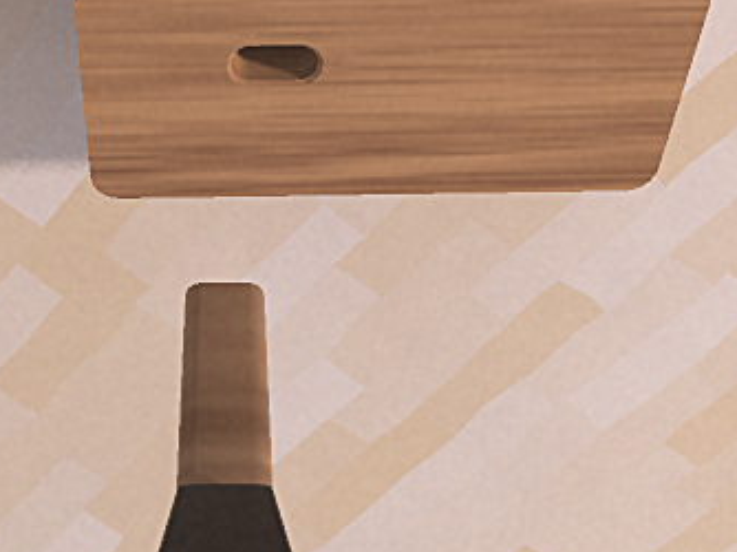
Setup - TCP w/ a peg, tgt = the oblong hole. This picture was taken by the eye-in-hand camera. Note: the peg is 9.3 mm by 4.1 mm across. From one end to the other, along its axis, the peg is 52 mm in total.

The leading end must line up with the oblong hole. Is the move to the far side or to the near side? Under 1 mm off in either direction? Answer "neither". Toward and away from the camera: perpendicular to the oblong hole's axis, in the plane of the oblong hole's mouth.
near side

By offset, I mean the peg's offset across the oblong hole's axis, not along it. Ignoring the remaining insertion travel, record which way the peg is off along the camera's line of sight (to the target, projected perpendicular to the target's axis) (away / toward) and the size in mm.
Away, 24.0 mm

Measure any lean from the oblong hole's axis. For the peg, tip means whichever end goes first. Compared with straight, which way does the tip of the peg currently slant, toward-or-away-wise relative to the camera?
Away from the camera

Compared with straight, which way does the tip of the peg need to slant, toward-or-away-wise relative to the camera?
Toward the camera

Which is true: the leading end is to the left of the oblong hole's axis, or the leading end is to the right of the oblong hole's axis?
left
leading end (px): [224, 294]
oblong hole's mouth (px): [274, 65]
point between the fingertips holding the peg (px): [225, 514]
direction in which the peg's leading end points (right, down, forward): [0.00, -0.60, 0.80]
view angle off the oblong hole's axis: 32°
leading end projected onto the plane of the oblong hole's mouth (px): [222, 238]
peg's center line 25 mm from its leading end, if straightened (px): [231, 463]
